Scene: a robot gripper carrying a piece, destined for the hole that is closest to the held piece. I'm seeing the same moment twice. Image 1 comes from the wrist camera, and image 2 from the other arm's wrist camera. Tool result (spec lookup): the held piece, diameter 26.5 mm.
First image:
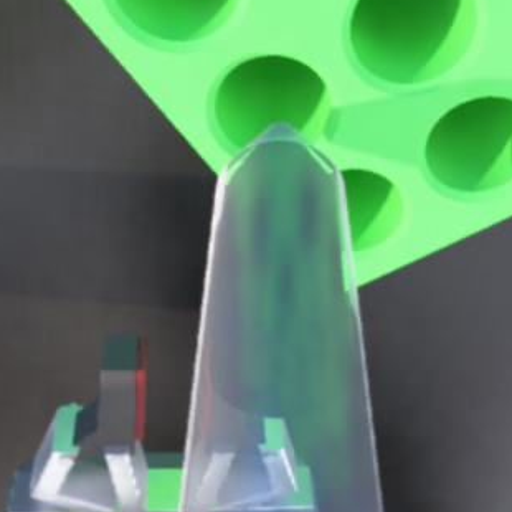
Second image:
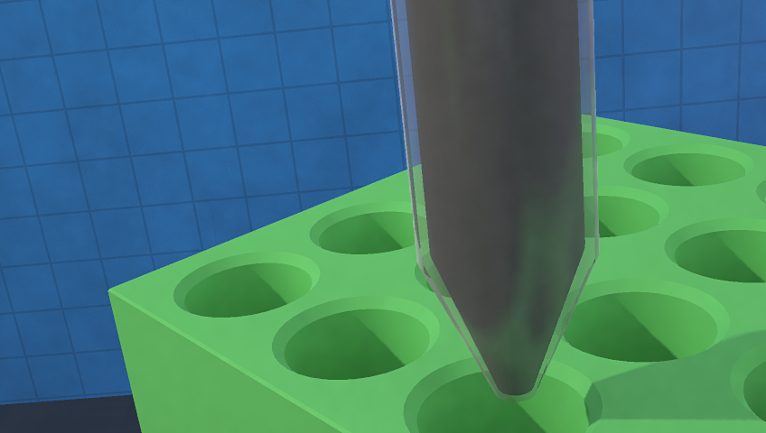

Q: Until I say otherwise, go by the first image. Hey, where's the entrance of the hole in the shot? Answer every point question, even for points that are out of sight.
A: (273, 113)

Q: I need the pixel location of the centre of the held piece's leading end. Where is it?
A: (280, 134)

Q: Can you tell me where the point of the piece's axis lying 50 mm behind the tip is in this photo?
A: (280, 282)

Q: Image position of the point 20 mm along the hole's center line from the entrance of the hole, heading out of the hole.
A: (272, 160)

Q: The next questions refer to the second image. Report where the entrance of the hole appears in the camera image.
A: (501, 404)

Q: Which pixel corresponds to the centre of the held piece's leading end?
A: (515, 390)

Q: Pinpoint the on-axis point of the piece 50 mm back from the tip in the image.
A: (495, 77)

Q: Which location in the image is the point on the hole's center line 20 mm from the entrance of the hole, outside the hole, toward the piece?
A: (493, 293)

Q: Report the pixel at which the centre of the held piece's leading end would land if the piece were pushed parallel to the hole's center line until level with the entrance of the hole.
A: (517, 413)

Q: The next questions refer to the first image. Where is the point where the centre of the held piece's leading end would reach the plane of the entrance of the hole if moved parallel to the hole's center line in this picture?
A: (280, 124)

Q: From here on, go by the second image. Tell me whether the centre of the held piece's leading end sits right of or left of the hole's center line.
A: right

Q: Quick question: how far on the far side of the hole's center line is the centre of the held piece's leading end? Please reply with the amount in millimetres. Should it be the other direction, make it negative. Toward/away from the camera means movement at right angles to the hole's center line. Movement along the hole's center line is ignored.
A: -2.6
